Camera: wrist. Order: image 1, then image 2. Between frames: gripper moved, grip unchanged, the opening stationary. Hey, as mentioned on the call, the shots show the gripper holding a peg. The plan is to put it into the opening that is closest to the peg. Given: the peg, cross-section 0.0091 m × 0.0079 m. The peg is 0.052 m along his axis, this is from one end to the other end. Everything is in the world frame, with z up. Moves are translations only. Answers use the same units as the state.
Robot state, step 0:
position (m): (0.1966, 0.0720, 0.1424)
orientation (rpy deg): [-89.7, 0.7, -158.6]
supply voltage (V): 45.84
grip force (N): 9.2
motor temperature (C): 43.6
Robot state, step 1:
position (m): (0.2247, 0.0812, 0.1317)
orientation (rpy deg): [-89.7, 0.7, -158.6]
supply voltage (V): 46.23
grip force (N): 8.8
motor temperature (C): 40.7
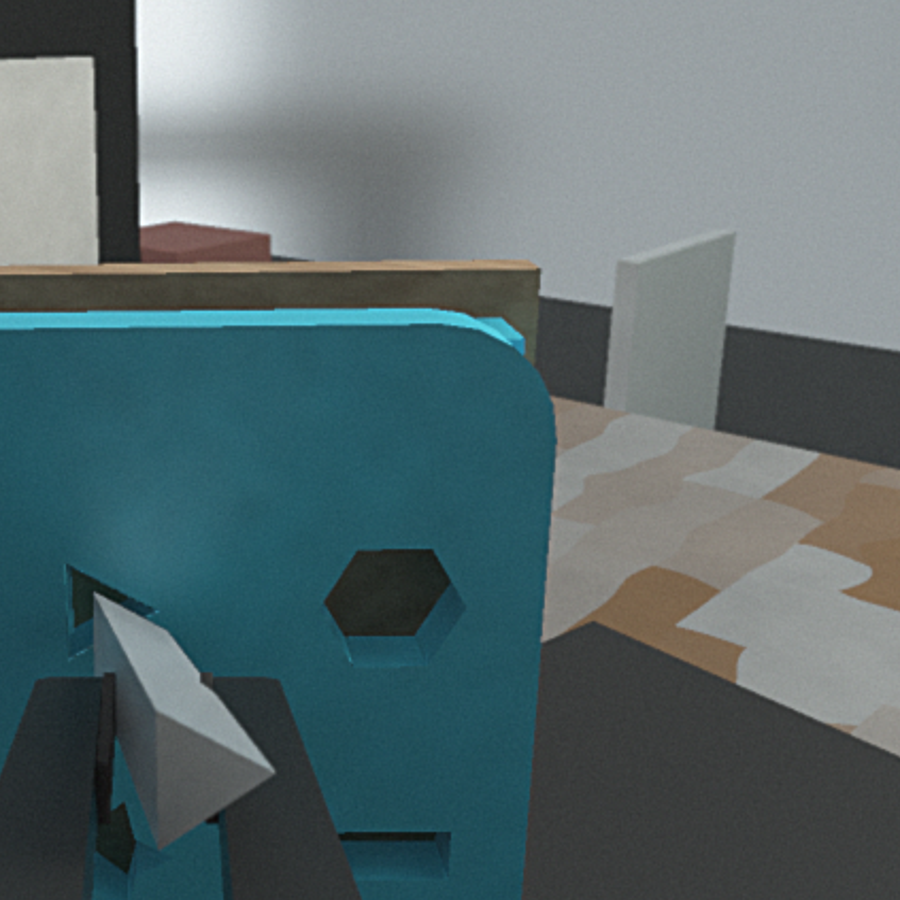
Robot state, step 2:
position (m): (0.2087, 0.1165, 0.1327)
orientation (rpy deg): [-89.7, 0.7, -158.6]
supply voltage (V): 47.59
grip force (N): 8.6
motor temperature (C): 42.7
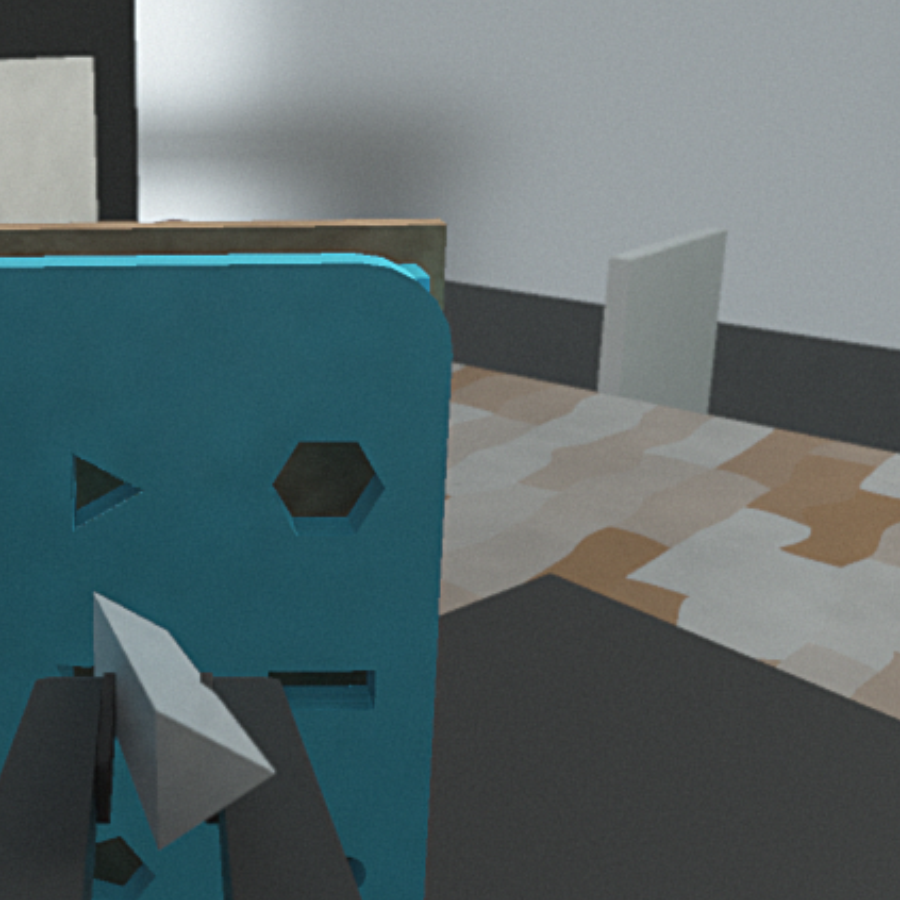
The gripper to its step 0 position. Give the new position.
(0.1966, 0.0720, 0.1424)
